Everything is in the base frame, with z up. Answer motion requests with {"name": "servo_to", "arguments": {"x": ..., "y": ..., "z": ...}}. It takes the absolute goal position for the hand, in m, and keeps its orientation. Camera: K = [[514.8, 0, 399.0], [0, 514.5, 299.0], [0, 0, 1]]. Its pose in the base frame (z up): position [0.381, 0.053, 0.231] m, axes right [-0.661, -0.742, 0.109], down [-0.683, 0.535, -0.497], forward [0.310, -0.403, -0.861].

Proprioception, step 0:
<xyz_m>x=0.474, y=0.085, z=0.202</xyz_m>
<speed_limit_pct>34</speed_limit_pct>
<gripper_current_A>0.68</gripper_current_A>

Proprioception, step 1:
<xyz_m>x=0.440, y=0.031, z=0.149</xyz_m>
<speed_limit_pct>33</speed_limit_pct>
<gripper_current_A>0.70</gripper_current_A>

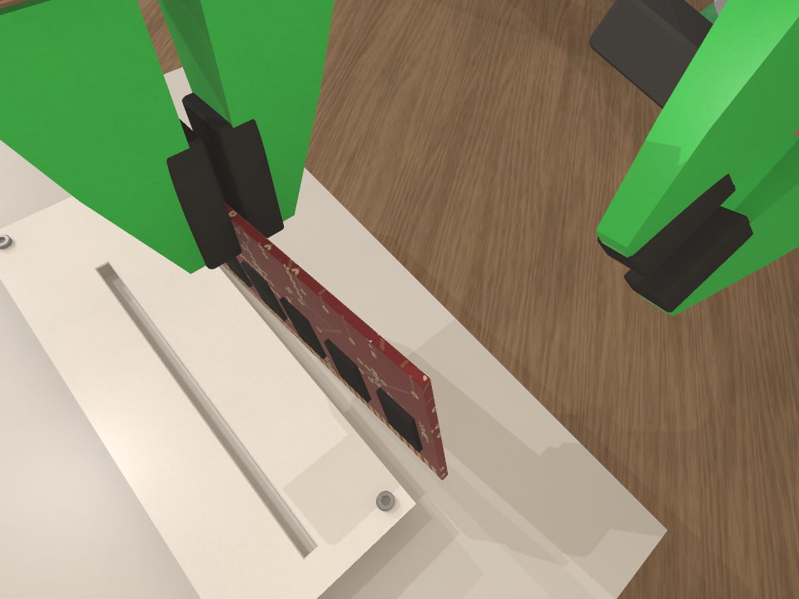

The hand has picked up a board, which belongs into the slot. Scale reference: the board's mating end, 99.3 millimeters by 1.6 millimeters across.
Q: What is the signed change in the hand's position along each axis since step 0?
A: x=-0.034, y=-0.054, z=-0.053

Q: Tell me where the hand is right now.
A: x=0.440, y=0.031, z=0.149

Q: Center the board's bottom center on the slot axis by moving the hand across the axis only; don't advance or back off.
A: {"name": "servo_to", "arguments": {"x": 0.452, "y": 0.056, "z": 0.149}}
